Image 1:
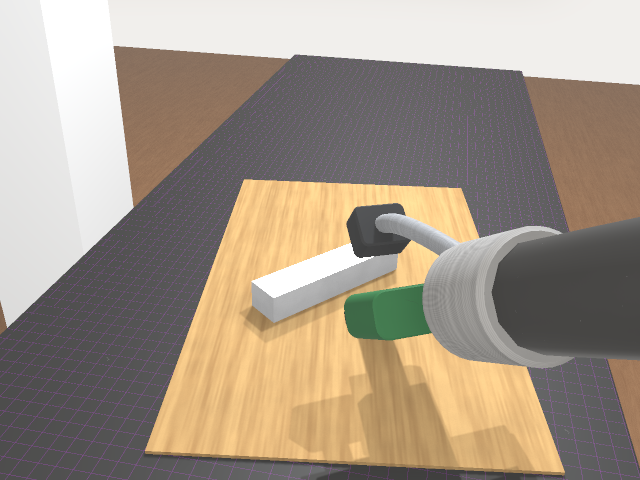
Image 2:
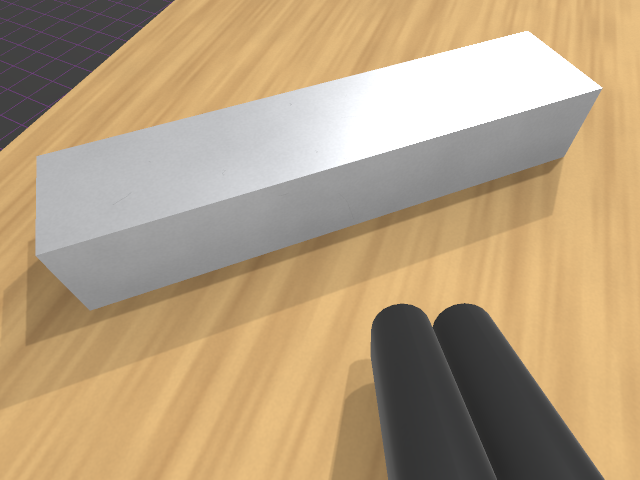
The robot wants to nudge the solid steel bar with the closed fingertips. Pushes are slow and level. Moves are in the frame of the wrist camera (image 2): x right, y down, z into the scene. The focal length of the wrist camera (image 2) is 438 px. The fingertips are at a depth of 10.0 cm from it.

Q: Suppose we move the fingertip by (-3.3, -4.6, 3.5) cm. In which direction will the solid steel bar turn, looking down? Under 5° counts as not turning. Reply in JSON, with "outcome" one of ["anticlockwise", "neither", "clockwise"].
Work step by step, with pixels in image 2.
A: The push goes from (429, 341) to (293, 165).
In image 2, it goes mostly up.
The center of mass is at (331, 156). Projected to the push's height, it's at (331, 167).
The push's line passes left of the center of mass.
Pushing up, left of the center of mass, turns it clockwise.
Answer: {"outcome": "clockwise"}
